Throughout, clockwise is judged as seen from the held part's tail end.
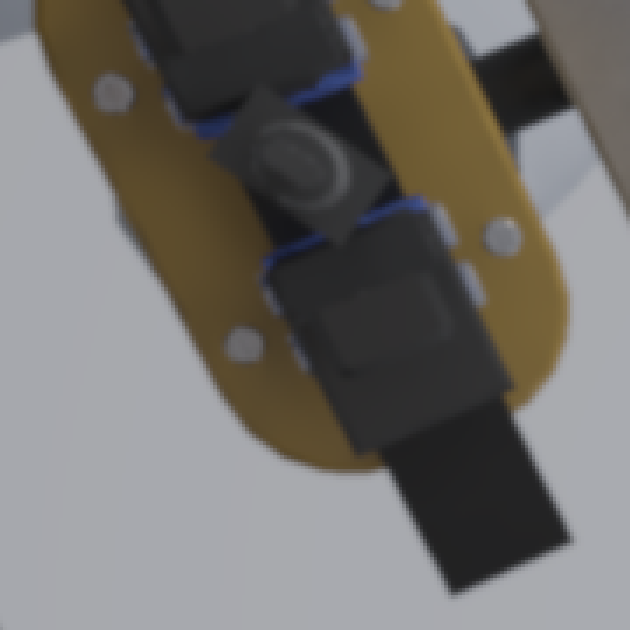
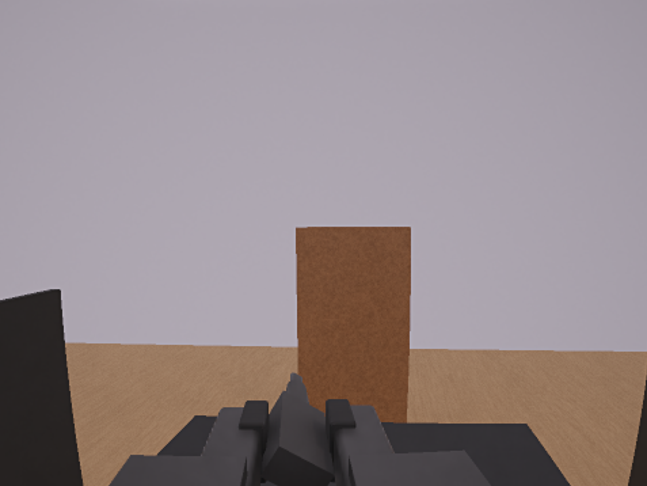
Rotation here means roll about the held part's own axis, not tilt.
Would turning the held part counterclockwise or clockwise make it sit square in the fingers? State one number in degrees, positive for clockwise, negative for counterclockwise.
-31

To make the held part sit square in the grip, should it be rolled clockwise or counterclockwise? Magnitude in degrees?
counterclockwise, 31 degrees
